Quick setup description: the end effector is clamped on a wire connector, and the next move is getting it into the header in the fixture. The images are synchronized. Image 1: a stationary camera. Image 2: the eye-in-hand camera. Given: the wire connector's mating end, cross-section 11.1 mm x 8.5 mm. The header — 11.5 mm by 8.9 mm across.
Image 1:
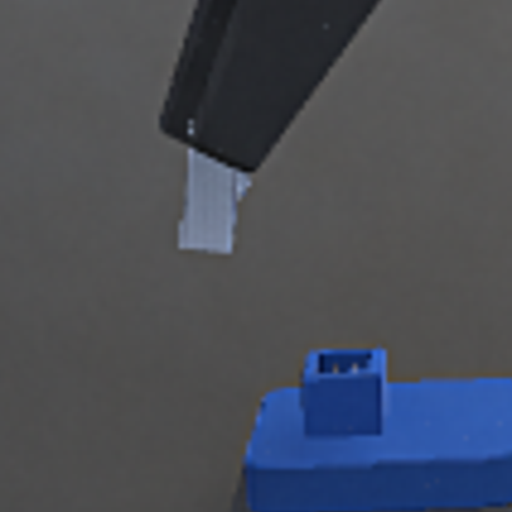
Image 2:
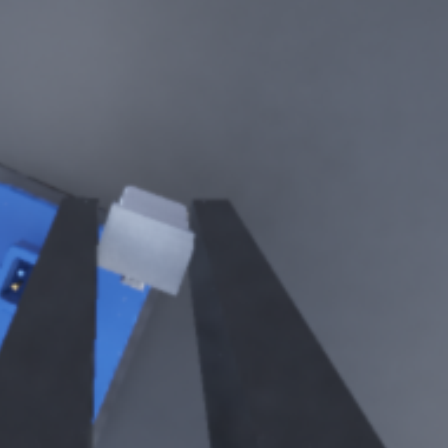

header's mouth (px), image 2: (31, 288)
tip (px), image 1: (207, 243)
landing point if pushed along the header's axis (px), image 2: (149, 214)
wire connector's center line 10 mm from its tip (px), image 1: (212, 186)
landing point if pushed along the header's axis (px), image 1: (214, 340)
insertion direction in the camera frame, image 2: [0.09, 0.11, 0.99]
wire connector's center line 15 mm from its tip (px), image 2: (145, 239)
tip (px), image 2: (149, 218)
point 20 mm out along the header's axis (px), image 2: (9, 307)
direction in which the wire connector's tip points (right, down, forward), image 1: [-0.13, 0.97, 0.23]

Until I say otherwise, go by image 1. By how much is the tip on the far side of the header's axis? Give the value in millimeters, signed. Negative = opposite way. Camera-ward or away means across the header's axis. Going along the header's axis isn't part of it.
+18

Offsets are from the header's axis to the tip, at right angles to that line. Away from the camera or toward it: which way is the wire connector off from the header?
away

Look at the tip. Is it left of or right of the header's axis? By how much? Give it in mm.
21 mm left

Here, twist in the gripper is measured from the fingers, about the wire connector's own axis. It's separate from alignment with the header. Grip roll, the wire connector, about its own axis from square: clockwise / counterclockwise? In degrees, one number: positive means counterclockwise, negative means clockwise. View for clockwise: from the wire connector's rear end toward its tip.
-18
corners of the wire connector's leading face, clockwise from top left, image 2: (126, 184), (187, 206), (171, 252), (110, 229)

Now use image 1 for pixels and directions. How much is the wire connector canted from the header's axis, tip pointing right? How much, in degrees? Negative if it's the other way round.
-10

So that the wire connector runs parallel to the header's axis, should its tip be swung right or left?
right

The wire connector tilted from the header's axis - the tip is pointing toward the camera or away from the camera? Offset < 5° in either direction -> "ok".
ok
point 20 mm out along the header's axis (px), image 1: (335, 246)
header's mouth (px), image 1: (343, 362)

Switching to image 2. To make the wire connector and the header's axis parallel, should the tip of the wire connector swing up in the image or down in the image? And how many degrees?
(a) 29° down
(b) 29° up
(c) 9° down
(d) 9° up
c
